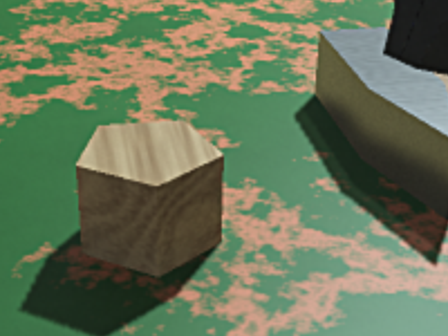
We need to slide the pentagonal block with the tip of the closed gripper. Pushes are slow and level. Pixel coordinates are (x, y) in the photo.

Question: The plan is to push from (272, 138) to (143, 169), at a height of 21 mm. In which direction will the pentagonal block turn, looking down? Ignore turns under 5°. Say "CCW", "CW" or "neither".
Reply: CCW
